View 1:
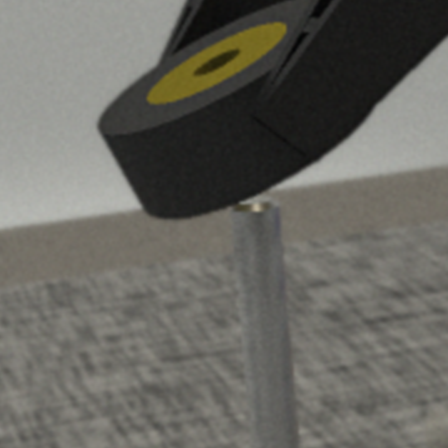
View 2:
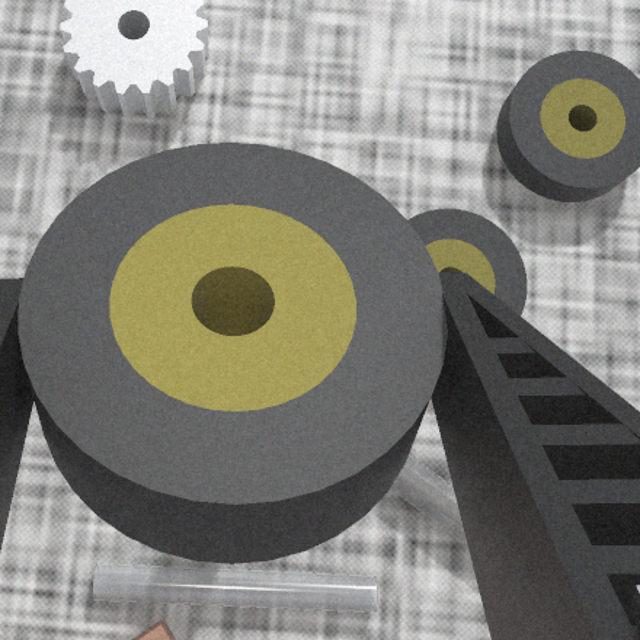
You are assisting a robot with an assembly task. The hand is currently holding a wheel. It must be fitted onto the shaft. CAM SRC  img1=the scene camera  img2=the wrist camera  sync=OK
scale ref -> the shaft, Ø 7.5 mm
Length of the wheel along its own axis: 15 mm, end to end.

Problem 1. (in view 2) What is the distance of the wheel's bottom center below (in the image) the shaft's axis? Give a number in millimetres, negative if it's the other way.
1.6

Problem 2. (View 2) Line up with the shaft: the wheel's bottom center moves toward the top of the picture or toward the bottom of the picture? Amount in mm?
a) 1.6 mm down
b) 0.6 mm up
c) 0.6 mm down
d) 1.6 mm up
d

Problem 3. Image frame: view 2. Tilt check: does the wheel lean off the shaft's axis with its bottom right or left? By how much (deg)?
left, 2°

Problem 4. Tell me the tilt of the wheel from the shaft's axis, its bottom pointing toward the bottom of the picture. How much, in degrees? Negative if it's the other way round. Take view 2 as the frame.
23
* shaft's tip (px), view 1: [254, 199]
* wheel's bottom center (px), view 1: [263, 149]
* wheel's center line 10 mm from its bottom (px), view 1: [232, 91]
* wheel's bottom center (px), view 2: [229, 379]
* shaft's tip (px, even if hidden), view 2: [242, 371]
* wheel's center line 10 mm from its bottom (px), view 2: [231, 328]
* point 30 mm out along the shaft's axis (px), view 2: [245, 332]
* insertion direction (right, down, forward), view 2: [0.01, 0.23, 0.97]
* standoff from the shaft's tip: 7.7 mm
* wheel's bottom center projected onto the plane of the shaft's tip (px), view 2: [229, 386]
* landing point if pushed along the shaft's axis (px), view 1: [267, 199]
